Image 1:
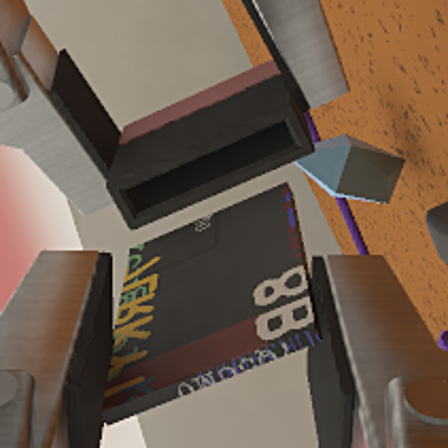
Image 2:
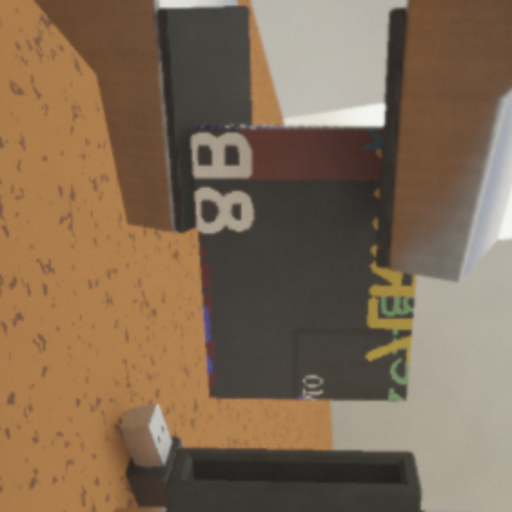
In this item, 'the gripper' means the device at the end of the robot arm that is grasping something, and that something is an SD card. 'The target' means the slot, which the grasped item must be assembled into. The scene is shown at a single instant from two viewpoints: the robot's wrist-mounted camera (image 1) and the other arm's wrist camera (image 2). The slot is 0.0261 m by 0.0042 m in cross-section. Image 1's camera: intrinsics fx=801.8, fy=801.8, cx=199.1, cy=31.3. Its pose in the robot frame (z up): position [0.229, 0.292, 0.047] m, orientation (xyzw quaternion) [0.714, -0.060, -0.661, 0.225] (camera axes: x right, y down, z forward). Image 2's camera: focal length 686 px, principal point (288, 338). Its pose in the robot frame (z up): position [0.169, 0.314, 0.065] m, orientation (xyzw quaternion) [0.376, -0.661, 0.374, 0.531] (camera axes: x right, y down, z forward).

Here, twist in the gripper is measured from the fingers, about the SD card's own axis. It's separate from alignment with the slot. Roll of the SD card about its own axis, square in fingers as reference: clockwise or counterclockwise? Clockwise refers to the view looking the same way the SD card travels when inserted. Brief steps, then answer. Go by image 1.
Across its leading end, its midline runs from (133, 253) to (290, 187)
Square in the fingers, that would run from (124, 219) to (297, 222)
So it's rolled about 26° counterclockwise
Answer: Counterclockwise

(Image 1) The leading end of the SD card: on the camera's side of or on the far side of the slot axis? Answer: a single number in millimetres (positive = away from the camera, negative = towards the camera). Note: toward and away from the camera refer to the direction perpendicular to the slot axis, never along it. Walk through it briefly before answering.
Image 1: leading end at (210, 221), slot at (209, 169)
Image 2: leading end at (307, 396), slot at (294, 467)
Let g be the gap along the axis, d the offset away from image 1's camera, and s the offset to the right in image 1
s ≈ 0.3 mm
In image 1 it looks 7.0 mm out along the axis: 0.42 g + 0.91 d = 7.0
In image 2 it looks 8.6 mm out along the axis: 0.8 g + 0.53 d + 0.29 s = 8.6
Solving: g = 8.0 mm, d = 4.0 mm
Answer: 4.0

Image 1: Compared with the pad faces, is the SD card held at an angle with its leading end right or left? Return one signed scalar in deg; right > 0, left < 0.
0

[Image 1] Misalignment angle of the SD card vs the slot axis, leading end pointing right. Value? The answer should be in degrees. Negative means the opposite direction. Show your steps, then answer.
Leading end at (210, 221)
30 mm back along its center line: (208, 364)
If it were straight, that would be at (208, 364)
The difference has a component of 0.0 px left
At about 9.79 px/mm, that's 0.0 / 9.79 = 0.0 mm
Its back end leans asin(0.0 / 30) = 0° that way
Answer: 0
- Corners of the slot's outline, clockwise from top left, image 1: (124, 192), (284, 121), (296, 145), (136, 215)
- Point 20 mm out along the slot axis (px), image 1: (208, 238)
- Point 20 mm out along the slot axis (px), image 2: (293, 320)
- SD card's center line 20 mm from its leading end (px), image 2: (308, 239)
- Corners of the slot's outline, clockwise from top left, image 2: (192, 455), (398, 459), (402, 480), (186, 476)
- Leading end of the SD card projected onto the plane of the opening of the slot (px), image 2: (307, 450)
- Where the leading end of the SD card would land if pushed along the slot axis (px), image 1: (211, 194)

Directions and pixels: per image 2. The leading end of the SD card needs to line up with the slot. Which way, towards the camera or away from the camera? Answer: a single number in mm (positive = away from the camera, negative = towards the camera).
-3.7

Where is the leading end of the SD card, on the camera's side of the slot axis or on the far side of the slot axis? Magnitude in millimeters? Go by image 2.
3.7 mm to the far side
